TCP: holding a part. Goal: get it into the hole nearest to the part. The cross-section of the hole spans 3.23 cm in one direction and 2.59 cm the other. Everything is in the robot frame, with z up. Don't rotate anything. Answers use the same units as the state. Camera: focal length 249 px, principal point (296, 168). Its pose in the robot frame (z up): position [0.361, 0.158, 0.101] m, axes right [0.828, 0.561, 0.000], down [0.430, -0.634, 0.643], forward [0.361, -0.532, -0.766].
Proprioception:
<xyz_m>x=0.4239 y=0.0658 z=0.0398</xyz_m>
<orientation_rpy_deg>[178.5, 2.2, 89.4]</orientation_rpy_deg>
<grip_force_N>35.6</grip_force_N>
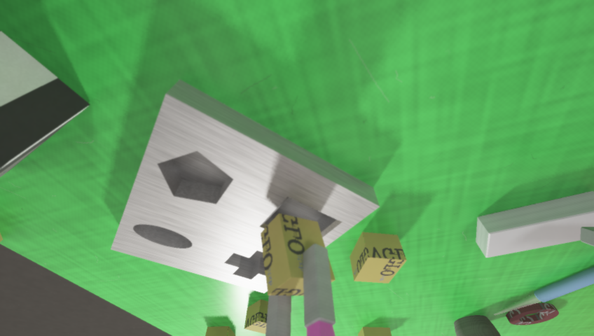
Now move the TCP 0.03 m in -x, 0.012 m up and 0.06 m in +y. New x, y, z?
x=0.3939 y=0.1258 z=0.0518
